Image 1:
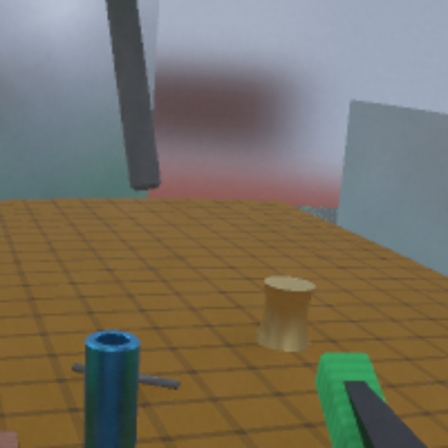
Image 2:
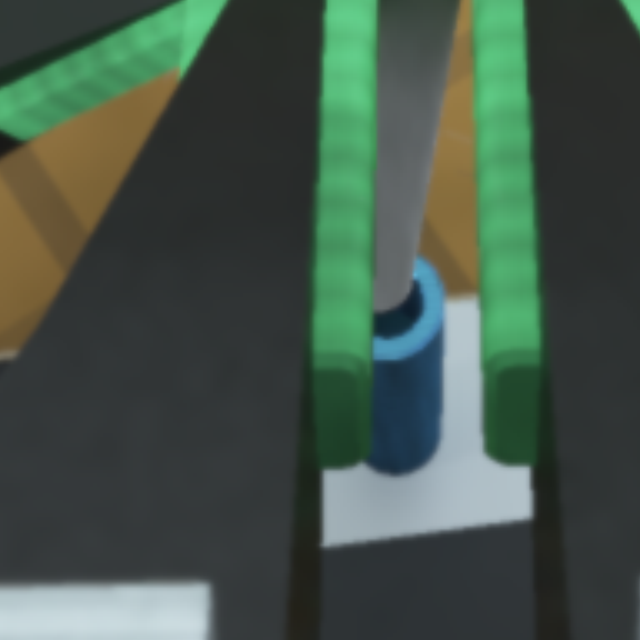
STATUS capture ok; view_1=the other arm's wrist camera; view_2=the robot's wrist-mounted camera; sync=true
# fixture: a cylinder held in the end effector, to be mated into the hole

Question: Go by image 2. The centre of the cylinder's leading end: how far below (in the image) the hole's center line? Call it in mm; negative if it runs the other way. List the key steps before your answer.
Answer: Tip at [375, 284], hole at [386, 301]
Gap along the axis ≈ 24.5 mm
Pushed straight in, it lands at [382, 360]
Its miss has a component of 59.5 px down in the image
Scale that way ≈ 13.04 px/mm
Offset = 59.5 / 13.04 = 4.6 mm
Answer: +4.6

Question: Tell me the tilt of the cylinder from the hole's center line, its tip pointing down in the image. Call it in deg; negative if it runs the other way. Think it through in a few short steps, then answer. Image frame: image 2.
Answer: Tip at [375, 284]
30 mm back along its center line: [410, 43]
If it were straight, that would be at [364, 154]
The difference has a component of 116.7 px up in the image
At about 17.5 px/mm, that's 116.7 / 17.5 = 6.7 mm
Its top leans asin(6.7 / 30) = 13° that way, so its tip points down in the image
Answer: +13
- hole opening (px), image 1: [112, 339]
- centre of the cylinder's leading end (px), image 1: [146, 189]
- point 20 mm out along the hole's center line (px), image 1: [117, 216]
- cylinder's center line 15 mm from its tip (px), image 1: [133, 91]
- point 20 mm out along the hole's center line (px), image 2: [381, 234]
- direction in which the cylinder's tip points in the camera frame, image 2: [-0.14, 0.53, 0.84]
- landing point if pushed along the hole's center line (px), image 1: [138, 344]

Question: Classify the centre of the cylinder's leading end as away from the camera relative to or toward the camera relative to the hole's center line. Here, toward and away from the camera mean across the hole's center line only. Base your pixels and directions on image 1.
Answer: toward
